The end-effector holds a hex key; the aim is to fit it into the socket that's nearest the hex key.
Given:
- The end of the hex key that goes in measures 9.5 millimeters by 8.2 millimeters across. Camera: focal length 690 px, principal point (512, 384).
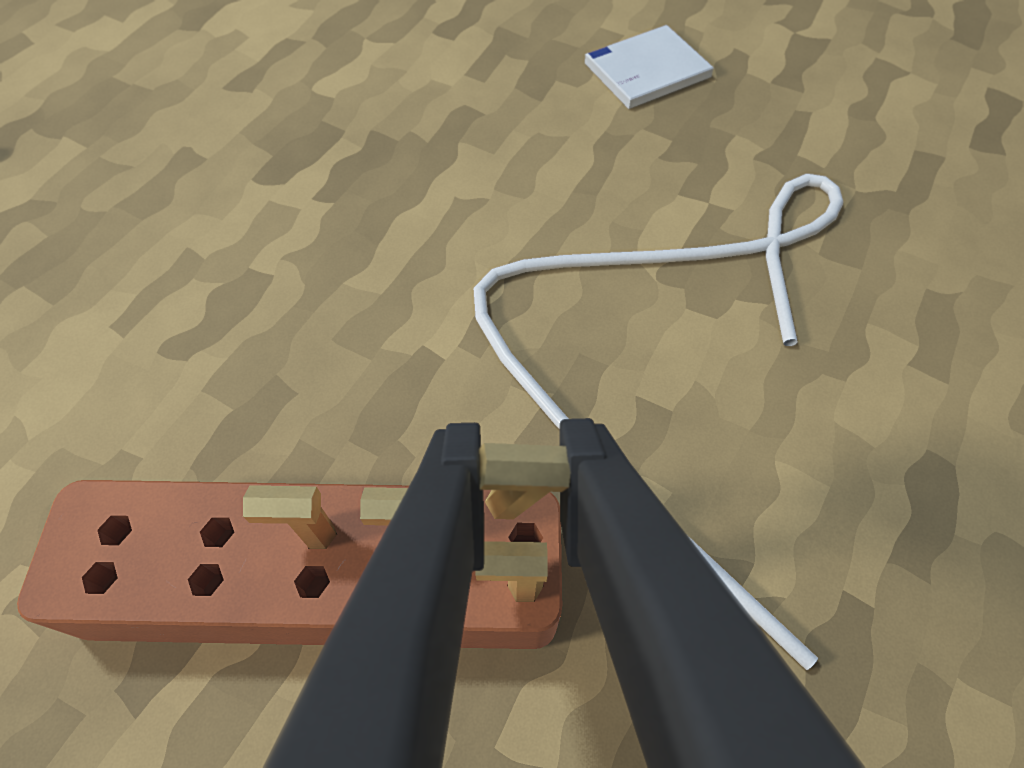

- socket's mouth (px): (525, 537)
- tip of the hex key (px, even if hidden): (503, 502)
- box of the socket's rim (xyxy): [509, 522, 542, 552]
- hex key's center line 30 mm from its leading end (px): (535, 474)
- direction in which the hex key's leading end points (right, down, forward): [-0.23, 0.35, 0.91]
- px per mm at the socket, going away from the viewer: 3.5
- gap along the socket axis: 28 mm
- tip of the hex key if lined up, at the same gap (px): (527, 502)
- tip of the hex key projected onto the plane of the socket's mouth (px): (504, 537)
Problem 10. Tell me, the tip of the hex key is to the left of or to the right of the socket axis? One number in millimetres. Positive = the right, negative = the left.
-6
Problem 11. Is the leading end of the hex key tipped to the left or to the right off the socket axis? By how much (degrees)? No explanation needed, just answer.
left, 13°
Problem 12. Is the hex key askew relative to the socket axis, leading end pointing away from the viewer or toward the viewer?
away
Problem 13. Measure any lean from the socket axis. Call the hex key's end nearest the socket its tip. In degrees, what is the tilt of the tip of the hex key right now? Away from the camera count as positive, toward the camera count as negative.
+8°
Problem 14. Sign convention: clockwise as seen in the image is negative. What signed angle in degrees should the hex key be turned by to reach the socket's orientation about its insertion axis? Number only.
-3
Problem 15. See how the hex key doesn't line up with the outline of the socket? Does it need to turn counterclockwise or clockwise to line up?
clockwise
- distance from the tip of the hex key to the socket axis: 6 mm
